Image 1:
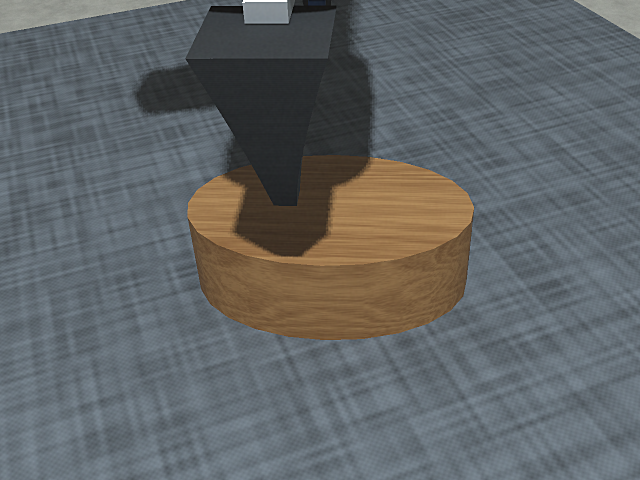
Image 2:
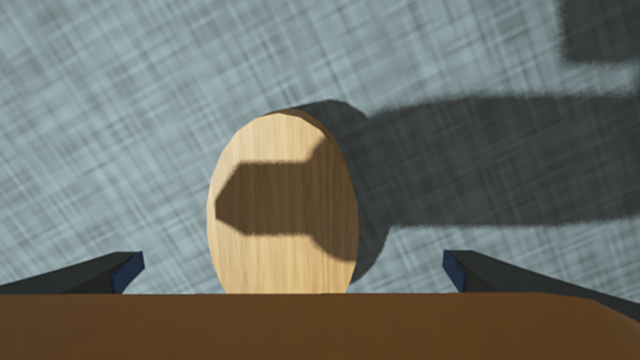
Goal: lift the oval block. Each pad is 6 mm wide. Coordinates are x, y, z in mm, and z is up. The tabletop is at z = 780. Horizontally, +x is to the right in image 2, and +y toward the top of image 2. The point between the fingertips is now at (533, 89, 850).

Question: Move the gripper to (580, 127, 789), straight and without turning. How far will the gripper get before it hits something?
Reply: About 52 mm

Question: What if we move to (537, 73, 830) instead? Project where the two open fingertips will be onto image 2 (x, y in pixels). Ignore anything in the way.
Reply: (185, 271) and (431, 270)

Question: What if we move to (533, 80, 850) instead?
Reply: (148, 285) and (439, 284)
